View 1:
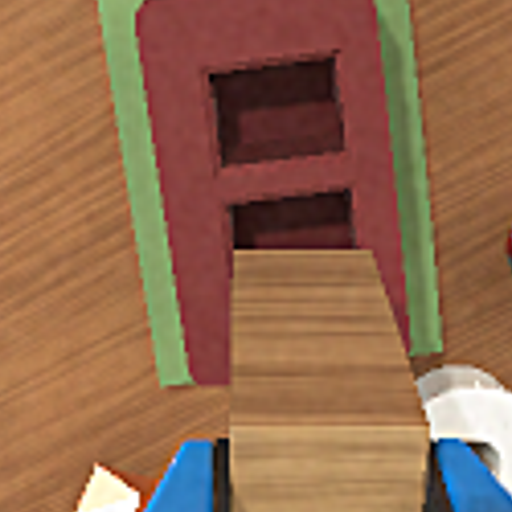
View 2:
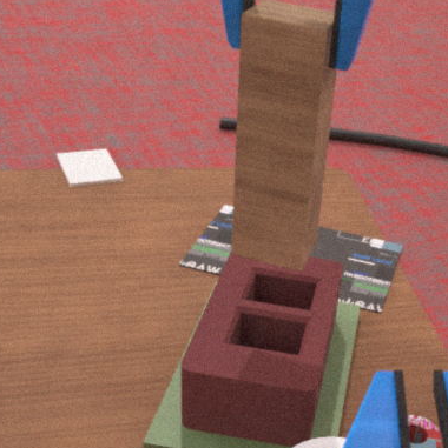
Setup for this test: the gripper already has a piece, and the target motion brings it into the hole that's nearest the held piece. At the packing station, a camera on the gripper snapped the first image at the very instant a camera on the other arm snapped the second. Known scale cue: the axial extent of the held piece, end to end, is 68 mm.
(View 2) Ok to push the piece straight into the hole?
Not yet. Roll the piece 7° anticlockwise, as seen from its rear end. Then guide it straight in.
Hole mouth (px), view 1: (295, 244)
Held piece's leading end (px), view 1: (301, 298)
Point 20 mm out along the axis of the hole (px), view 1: (300, 279)
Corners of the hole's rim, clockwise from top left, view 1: (227, 206), (351, 190), (361, 281), (239, 296)
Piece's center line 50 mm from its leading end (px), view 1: (319, 428)
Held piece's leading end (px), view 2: (274, 250)
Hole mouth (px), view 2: (269, 329)
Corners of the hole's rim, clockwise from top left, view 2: (241, 308), (307, 319), (298, 352), (228, 340)
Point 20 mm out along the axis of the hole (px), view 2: (273, 278)
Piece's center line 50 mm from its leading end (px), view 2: (288, 85)
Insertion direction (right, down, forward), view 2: [-0.12, 0.80, 0.59]
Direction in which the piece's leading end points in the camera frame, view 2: [-0.12, 0.81, 0.58]
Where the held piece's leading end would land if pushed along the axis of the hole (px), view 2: (268, 329)
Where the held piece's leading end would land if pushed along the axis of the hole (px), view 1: (293, 243)
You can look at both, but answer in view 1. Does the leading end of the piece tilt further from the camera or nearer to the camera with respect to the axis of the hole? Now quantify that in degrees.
Further, 1°
